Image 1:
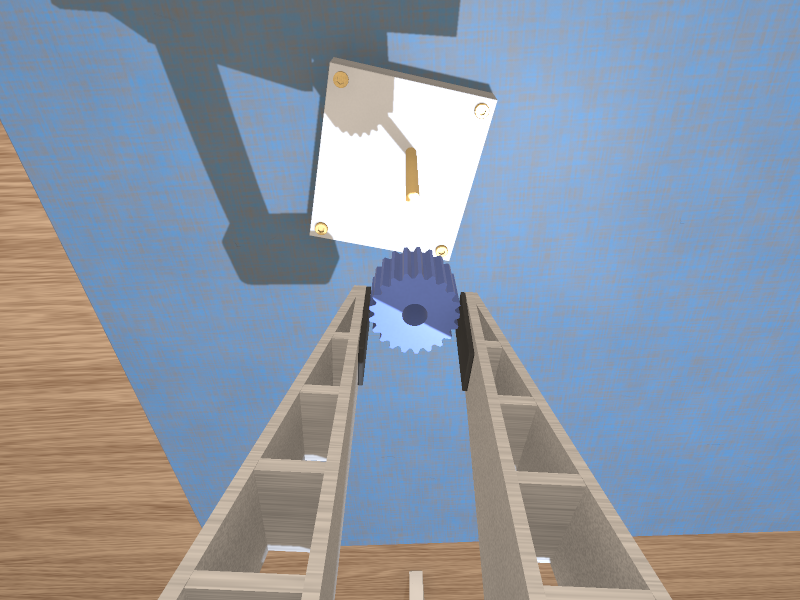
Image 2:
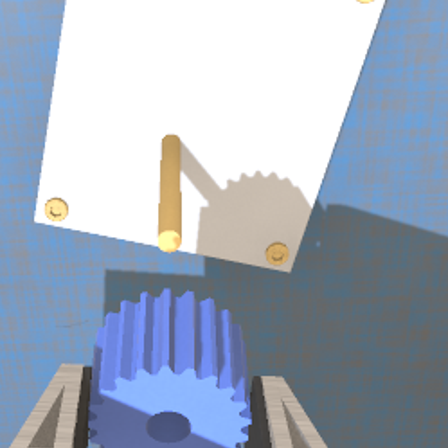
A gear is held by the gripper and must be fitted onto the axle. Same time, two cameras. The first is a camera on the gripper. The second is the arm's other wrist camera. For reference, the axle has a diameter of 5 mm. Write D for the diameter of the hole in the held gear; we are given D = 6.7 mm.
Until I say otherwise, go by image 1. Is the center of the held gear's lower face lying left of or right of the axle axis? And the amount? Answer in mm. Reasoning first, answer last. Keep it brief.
Leading end at (413, 284), axle at (412, 198)
Gap along the axis ≈ 48.1 mm
Pushed straight on, it lands at (411, 215)
Its miss has a component of 1.9 px left
Scale that way ≈ 2.71 px/mm
Offset = 1.9 / 2.71 = 0.7 mm
=> 0.7 mm left

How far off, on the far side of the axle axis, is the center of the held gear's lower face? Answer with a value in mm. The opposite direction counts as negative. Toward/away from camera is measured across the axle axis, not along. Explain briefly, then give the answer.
Image 1: leading end at (413, 284), axle at (412, 198)
Image 2: leading end at (169, 349), axle at (169, 241)
Let g be the gap along the axis, d the offset away from image 1's camera, and s the offset to the right in image 1
s ≈ -0.7 mm
In image 1 it looks 24.7 mm out along the axis: 0.39 g + 0.92 d = 24.7
In image 2 it looks 17.0 mm out along the axis: 0.47 g - 0.88 d + 0.04 s = 17.0
Solving: g = 48.2 mm, d = 6.4 mm
=> 6.4

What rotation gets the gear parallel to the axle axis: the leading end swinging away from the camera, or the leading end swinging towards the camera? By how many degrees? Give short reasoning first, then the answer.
If it were straight, the gear would be seen about 33° from end-on
It's seen about 27° from end-on
Its rear end leans 33 - 27 = 6° towards the camera, so its leading end points away from the camera
=> 6° towards

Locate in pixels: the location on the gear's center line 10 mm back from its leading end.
(414, 301)

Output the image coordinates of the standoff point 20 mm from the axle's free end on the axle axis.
(413, 222)

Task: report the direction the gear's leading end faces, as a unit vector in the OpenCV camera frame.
[0.00, -0.46, 0.89]

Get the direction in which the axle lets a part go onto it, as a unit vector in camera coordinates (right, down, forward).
[0.00, -0.55, 0.83]

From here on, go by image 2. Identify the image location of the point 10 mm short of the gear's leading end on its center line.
(169, 392)

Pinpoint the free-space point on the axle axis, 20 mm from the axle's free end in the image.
(168, 292)

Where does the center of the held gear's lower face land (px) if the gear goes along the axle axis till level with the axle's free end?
(171, 213)
